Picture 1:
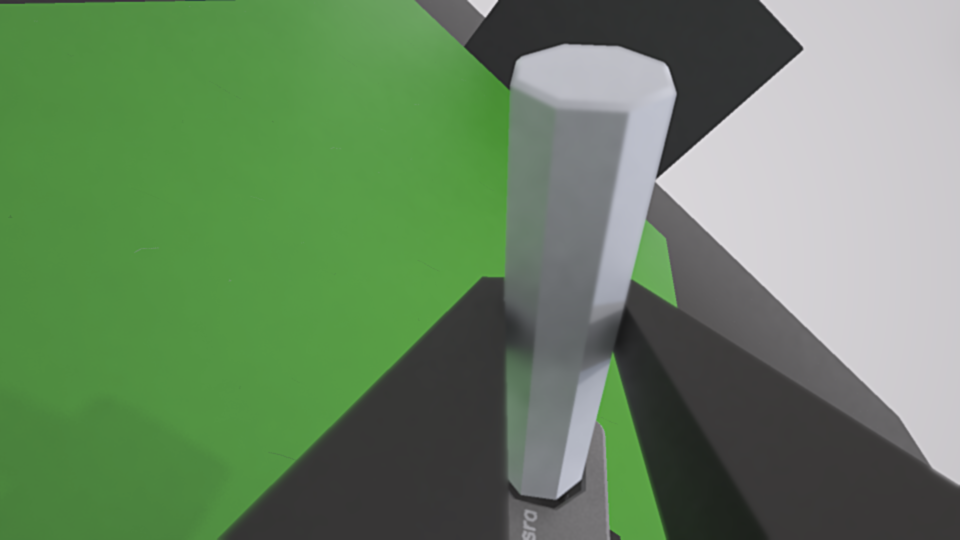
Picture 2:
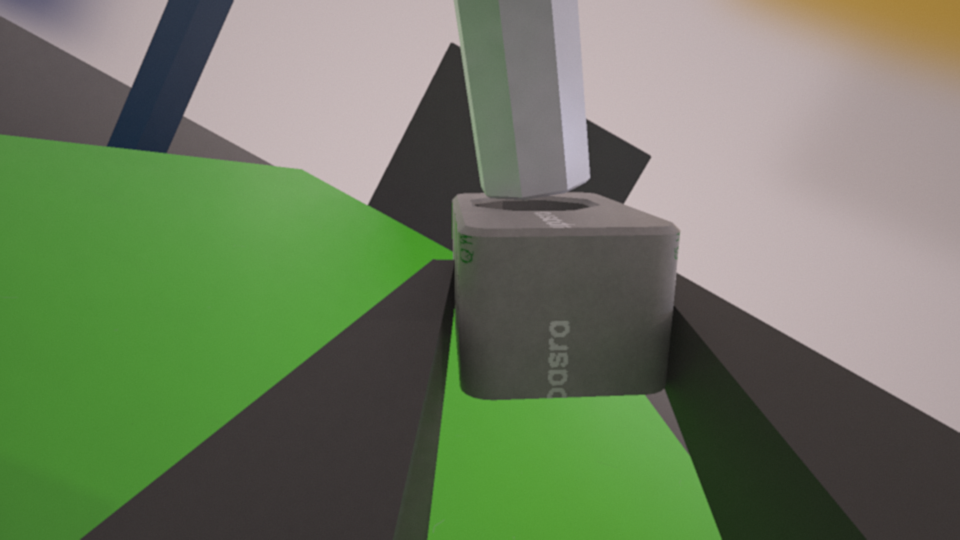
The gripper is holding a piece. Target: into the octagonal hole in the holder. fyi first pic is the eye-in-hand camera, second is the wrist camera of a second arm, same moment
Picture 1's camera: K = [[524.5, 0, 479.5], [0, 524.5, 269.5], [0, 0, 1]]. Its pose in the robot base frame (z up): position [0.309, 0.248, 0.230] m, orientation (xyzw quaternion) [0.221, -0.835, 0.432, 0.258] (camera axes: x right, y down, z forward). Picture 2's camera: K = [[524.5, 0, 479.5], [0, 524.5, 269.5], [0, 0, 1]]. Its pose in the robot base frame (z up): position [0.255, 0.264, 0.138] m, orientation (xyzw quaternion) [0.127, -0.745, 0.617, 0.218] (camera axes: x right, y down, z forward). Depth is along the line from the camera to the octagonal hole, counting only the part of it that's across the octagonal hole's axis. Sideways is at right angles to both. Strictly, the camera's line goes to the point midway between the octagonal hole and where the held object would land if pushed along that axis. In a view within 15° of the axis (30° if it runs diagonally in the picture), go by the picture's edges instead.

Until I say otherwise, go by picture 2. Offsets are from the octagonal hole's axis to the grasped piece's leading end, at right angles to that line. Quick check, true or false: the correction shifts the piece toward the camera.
False
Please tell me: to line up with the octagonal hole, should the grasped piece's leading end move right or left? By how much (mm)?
Left, 0.2 mm
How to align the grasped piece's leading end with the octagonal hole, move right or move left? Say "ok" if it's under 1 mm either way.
ok
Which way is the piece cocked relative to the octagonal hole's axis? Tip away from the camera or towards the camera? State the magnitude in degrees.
Away, 9 degrees
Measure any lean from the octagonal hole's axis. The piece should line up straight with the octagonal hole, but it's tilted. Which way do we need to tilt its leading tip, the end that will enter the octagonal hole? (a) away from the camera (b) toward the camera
b
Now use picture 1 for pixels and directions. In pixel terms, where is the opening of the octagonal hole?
(538, 460)
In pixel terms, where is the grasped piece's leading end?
(540, 459)
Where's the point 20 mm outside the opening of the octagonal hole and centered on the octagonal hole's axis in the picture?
(557, 412)
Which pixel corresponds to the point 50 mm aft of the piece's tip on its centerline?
(557, 329)
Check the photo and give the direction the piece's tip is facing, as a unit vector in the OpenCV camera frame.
[0.01, 0.75, 0.66]
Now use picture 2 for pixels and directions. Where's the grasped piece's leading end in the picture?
(534, 185)
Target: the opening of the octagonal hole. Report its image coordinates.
(532, 202)
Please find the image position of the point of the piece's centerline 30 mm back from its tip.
(516, 23)
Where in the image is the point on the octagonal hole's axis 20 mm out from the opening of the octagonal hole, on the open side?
(535, 101)
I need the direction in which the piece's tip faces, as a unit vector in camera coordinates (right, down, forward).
[0.15, 0.92, 0.37]
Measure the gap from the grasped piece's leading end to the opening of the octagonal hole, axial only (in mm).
3.6 mm
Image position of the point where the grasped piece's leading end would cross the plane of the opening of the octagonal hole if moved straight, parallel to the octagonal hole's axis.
(533, 203)
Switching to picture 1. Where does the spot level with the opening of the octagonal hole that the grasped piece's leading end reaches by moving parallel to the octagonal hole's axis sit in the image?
(537, 467)
